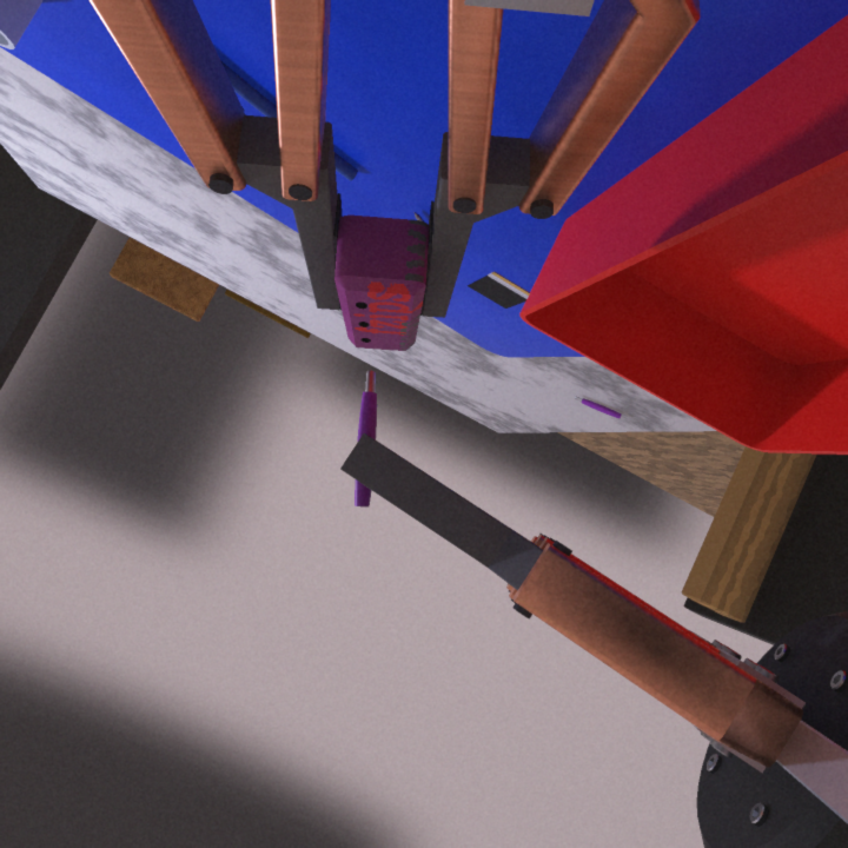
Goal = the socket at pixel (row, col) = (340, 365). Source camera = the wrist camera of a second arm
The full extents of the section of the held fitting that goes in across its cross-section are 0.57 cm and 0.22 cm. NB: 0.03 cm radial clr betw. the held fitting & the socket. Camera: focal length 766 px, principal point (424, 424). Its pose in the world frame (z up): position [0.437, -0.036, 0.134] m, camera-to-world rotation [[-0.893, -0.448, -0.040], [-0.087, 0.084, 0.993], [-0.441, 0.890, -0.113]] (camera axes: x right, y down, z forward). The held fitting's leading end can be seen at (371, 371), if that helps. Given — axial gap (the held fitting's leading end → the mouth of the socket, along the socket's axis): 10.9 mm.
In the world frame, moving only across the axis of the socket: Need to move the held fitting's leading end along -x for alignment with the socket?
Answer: no
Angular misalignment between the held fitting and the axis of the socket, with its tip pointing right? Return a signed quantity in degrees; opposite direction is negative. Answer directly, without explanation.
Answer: 0.0
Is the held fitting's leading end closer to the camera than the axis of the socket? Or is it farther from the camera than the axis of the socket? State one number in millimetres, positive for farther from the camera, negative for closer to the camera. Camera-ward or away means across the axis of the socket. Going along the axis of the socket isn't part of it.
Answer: -11.5
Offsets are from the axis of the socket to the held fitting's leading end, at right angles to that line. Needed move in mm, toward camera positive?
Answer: -11.5 mm
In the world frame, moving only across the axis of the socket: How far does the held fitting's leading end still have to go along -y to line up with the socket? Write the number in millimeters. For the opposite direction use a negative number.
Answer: -11.5
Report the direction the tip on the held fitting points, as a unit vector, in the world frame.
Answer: [0.39, 0.02, -0.92]
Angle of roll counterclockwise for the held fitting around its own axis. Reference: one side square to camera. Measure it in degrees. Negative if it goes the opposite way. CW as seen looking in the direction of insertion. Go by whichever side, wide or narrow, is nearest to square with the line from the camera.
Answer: +13.7
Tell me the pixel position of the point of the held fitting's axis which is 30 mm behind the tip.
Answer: (363, 484)
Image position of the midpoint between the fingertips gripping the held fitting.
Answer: (358, 453)
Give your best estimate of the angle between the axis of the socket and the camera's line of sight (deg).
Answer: 78.1 degrees
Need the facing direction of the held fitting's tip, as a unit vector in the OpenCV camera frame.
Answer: [0.06, -0.99, 0.10]
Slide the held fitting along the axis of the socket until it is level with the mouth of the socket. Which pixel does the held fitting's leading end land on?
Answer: (374, 331)
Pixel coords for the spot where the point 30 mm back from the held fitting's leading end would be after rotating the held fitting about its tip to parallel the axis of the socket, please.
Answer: (363, 484)
